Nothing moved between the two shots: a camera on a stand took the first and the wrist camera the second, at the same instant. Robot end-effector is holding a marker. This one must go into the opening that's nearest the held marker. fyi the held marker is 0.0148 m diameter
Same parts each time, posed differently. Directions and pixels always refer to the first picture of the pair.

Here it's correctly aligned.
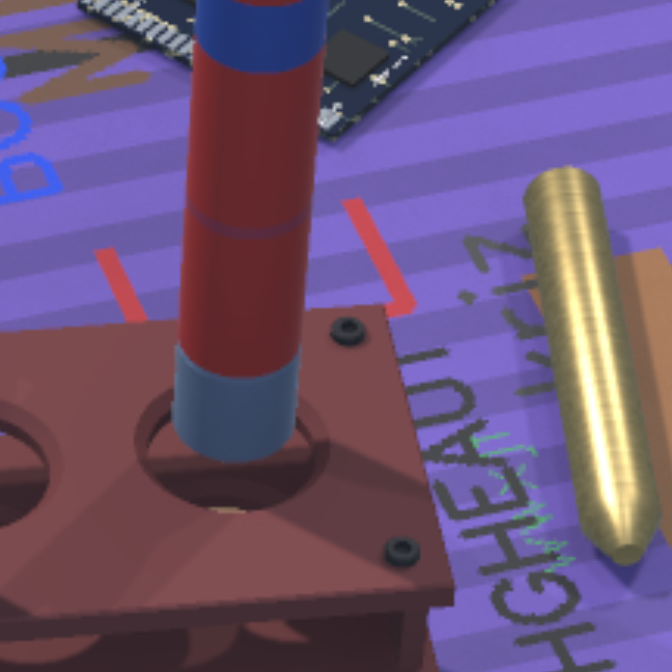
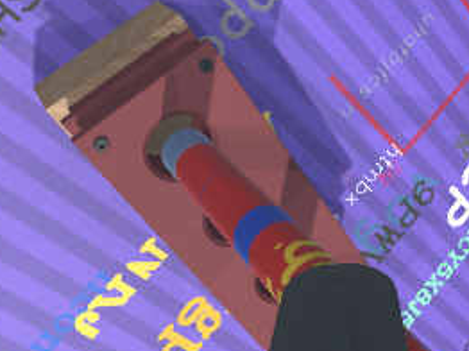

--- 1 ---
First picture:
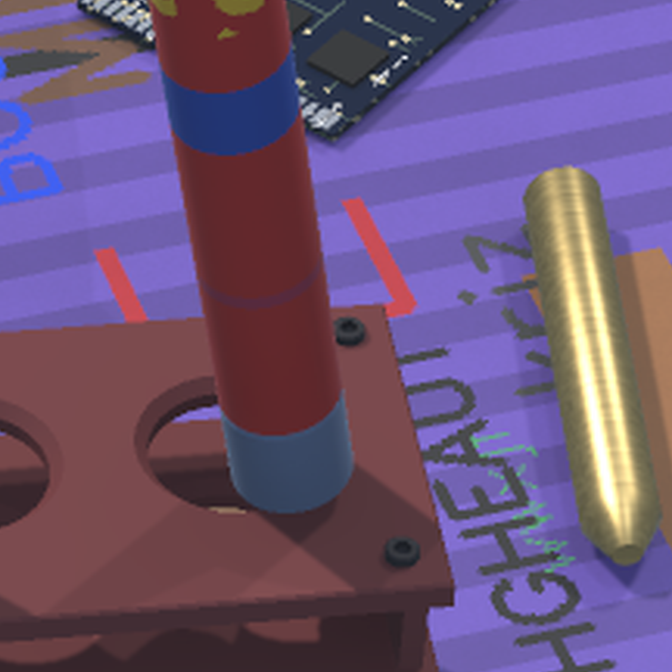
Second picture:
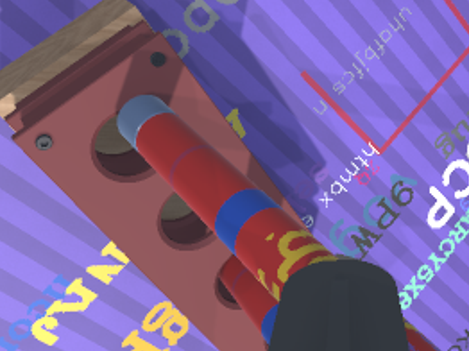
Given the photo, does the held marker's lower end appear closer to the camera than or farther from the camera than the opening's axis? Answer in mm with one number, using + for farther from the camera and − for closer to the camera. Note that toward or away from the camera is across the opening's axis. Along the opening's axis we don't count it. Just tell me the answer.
-5.6
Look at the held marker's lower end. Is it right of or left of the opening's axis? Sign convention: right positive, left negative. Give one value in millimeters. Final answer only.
7.6
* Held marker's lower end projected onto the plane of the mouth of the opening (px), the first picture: (292, 479)
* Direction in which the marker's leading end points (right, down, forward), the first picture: [0.16, 0.62, 0.76]
